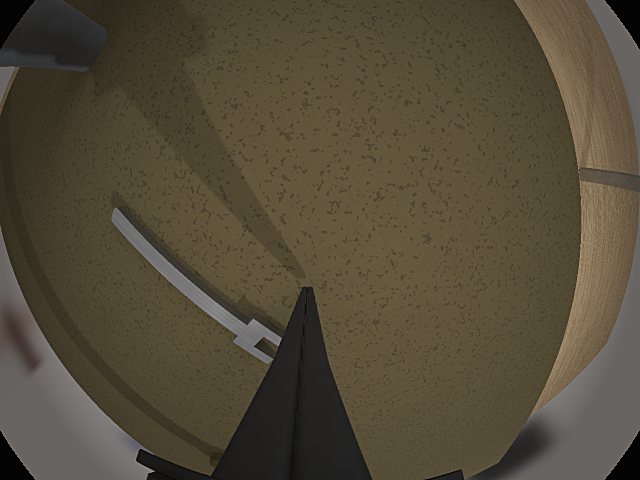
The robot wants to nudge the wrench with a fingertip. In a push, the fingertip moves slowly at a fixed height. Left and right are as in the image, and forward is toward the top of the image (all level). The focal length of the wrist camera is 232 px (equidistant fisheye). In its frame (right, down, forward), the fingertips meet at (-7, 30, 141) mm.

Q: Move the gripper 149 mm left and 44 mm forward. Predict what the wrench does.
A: It slides, and turns counterclockwise by about 10° (seen from above).
